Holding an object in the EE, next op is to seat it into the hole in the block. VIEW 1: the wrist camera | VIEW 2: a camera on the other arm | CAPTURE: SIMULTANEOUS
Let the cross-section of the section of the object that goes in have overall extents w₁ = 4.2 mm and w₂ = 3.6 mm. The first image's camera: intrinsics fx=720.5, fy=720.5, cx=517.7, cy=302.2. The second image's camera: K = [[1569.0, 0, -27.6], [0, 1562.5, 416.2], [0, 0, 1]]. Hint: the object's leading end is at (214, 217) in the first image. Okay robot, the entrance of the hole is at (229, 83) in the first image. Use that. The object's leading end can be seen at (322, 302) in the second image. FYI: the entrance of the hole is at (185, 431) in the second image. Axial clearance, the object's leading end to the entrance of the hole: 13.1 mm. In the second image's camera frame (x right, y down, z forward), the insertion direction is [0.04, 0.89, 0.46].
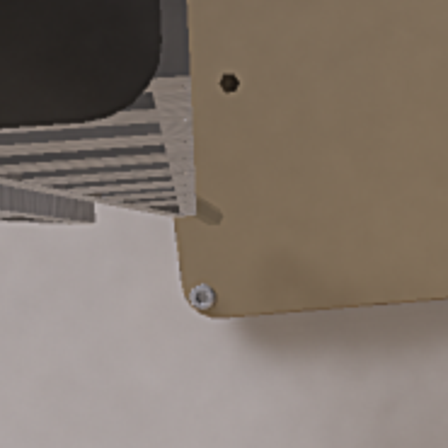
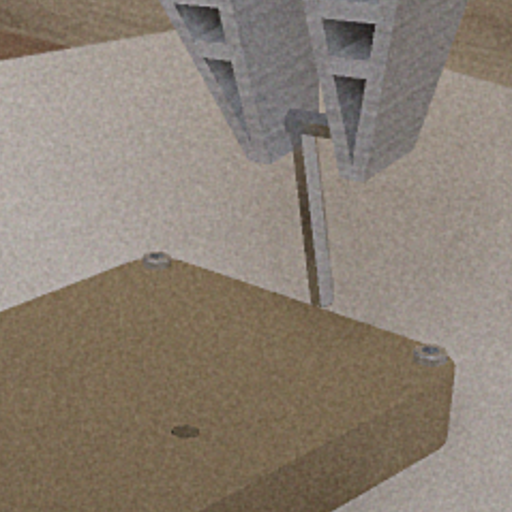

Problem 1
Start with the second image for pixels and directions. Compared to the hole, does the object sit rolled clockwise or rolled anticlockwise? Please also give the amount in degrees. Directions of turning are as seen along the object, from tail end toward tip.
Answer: Unclear from this view: probably between 17 degrees clockwise and 14 degrees anticlockwise. I'd look again from closer, or from another side.
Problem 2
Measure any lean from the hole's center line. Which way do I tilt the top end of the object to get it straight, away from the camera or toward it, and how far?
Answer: Away from the camera, 6 degrees
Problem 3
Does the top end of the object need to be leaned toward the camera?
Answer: No
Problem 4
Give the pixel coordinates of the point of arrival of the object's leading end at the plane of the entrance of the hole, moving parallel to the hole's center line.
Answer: (317, 373)
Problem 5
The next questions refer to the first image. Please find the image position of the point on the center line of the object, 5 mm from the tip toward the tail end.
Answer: (205, 211)
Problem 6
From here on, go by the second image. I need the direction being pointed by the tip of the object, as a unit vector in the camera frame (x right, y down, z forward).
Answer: [0.21, 0.84, 0.51]
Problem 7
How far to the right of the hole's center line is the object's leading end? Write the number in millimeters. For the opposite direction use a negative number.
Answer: +20.7
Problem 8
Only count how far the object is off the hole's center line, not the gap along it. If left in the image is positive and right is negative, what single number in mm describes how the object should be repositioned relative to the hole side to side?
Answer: +20.7 mm
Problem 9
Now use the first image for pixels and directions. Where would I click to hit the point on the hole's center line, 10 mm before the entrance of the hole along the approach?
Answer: (210, 72)
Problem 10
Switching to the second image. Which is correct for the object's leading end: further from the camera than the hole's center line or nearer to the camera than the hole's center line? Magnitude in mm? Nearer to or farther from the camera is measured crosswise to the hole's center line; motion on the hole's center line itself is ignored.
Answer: 23.5 mm further
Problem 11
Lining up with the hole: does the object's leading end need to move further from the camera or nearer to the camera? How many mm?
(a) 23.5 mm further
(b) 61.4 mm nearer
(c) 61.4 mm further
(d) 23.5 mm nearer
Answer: d
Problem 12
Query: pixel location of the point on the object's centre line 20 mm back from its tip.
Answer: (310, 192)
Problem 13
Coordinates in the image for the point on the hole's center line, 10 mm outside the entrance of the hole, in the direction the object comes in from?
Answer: (187, 374)
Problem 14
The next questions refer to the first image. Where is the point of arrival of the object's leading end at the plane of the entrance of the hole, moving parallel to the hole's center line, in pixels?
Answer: (238, 219)
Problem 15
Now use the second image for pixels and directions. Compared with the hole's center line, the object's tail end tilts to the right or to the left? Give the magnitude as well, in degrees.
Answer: 9 degrees left
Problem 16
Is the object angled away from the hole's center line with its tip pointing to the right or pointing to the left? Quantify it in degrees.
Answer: 9 degrees right
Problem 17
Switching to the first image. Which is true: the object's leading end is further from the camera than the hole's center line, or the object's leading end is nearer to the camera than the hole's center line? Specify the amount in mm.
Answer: 10.5 mm nearer
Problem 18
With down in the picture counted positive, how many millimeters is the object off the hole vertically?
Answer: 29.5 mm
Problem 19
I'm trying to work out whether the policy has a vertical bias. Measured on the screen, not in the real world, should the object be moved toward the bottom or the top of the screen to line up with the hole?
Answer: Top
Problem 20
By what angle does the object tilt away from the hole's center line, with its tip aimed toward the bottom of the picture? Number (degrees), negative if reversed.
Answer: +11
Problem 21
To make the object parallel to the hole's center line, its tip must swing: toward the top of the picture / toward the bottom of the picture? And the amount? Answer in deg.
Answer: 11 degrees up
